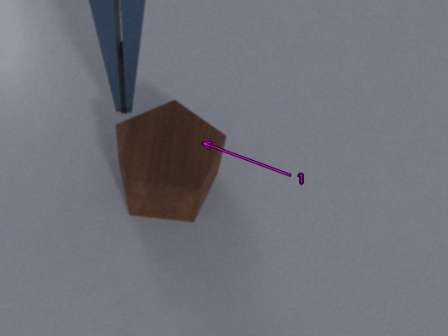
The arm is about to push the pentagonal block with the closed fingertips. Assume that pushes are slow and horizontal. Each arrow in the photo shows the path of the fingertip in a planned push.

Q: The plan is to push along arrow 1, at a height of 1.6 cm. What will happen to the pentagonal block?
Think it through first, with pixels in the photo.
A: The push goes from (289, 175) to (203, 143).
In the photo, it goes mostly left.
The center of mass is at (167, 164). Projected to the push's height, it's at (167, 158).
The push's line passes above the center of mass.
Pushing left, above the center of mass, turns it counterclockwise.
Answer: It slides, and turns counterclockwise by about 20° (seen from above).
